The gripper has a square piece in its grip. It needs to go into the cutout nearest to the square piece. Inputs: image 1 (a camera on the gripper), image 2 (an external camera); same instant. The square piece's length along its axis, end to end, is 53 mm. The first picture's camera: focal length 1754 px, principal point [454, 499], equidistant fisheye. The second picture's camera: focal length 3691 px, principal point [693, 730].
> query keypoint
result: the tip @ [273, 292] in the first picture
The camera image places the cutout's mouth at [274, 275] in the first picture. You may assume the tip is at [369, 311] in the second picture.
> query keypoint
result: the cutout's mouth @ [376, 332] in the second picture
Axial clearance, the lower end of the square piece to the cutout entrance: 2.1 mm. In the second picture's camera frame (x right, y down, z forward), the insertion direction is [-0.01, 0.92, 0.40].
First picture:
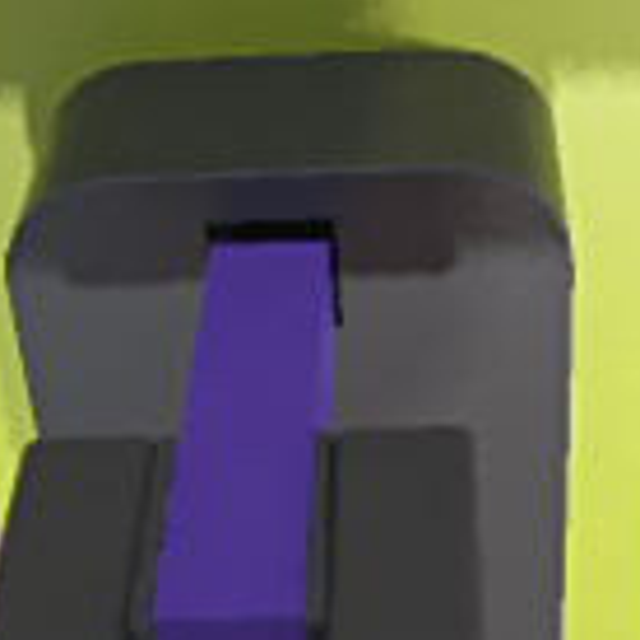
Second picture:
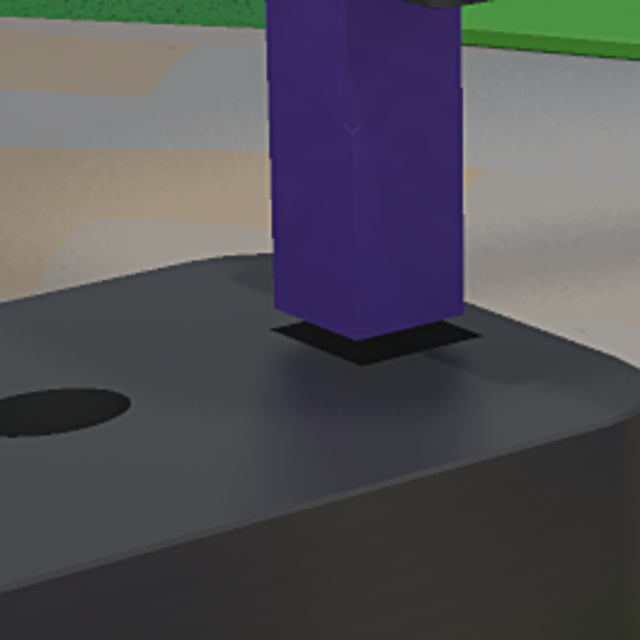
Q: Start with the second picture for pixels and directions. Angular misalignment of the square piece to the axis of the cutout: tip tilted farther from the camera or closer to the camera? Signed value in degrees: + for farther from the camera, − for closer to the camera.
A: 0
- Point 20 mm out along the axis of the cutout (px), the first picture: [261, 394]
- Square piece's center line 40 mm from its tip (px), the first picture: [244, 561]
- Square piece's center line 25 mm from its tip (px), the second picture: [363, 25]
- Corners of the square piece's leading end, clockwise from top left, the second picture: [274, 308], [381, 284], [464, 314], [356, 340]
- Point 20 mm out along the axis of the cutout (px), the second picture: [371, 106]
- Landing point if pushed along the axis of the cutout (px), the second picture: [369, 334]
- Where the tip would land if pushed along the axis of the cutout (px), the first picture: [275, 281]
